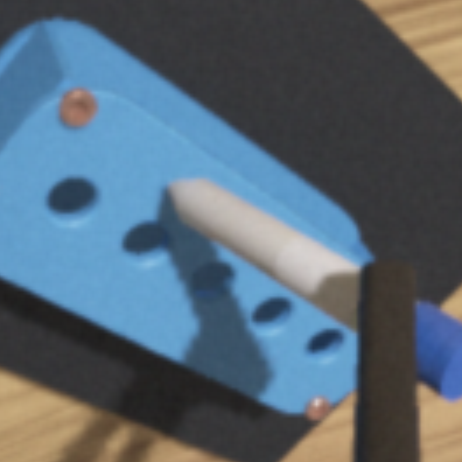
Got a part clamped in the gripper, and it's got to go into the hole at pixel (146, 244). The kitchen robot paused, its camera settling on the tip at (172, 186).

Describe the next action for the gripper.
Tilt the part's tail end 20° left, pivoting on its tip. Move the part 8.8 mm left and 11.9 mm farther from the camera. Then guide it straight in.

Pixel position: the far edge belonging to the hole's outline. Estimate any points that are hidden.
(155, 261)

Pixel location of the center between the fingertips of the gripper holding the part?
(386, 315)

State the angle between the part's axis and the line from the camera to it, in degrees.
41

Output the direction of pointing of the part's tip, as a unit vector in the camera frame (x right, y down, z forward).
[-0.68, -0.47, 0.56]

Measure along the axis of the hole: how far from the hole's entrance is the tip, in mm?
3.4 mm

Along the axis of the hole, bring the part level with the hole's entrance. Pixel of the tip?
(167, 177)

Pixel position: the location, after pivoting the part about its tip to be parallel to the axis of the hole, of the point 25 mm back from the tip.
(214, 268)
